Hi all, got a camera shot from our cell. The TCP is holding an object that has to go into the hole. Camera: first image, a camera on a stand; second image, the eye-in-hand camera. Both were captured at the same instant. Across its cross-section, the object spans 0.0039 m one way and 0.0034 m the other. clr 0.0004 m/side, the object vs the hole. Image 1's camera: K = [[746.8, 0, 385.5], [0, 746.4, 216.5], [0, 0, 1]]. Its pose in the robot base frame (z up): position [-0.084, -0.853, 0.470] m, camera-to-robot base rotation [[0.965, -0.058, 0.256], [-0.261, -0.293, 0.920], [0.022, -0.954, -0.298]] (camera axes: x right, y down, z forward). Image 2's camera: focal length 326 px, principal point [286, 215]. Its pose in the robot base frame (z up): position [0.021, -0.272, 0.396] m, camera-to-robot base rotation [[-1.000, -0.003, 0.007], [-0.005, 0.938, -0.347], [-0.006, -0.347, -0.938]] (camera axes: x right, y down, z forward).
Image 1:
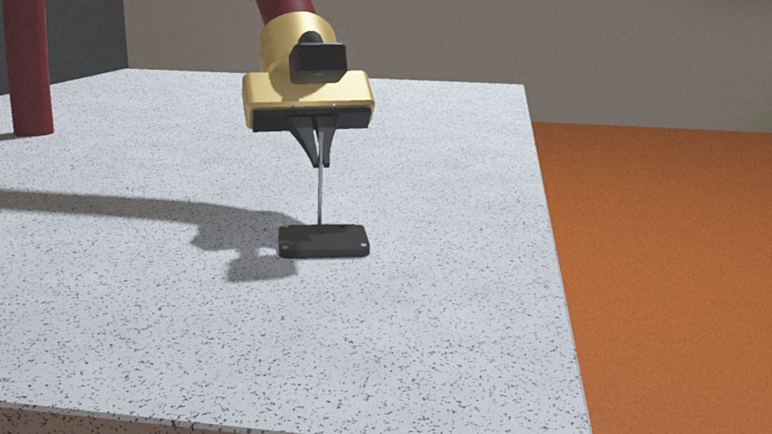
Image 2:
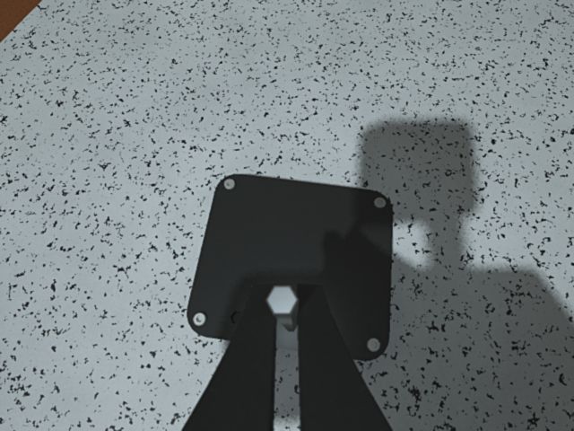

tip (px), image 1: [319, 224]
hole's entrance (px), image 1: [342, 226]
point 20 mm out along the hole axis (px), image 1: [342, 203]
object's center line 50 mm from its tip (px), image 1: [320, 165]
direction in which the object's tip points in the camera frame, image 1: [-0.04, 0.95, 0.30]
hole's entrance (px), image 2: [236, 317]
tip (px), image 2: [291, 326]
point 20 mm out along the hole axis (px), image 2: [226, 314]
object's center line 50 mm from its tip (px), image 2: [287, 316]
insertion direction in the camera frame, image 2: [0.01, 0.35, 0.94]
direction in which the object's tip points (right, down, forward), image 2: [0.03, 0.36, 0.93]
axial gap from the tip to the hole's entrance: 1.8 mm
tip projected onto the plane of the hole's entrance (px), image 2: [291, 326]
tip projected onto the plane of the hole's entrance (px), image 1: [319, 227]
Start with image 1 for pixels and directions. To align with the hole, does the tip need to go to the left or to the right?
right
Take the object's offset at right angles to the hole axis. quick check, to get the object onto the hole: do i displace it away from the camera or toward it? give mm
away from the camera, 0.9 mm
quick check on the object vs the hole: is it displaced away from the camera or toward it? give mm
toward the camera, 0.9 mm
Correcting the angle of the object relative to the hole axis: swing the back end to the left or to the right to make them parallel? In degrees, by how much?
left, 1°
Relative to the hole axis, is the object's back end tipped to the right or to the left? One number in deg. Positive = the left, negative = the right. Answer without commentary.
-1
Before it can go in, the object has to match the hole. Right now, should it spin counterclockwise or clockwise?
clockwise
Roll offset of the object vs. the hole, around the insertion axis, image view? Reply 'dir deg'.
ccw 8
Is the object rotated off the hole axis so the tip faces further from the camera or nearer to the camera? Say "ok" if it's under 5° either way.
ok
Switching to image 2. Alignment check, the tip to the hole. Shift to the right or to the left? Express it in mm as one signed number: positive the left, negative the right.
18.7
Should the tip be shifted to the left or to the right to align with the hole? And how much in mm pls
left, 18.7 mm
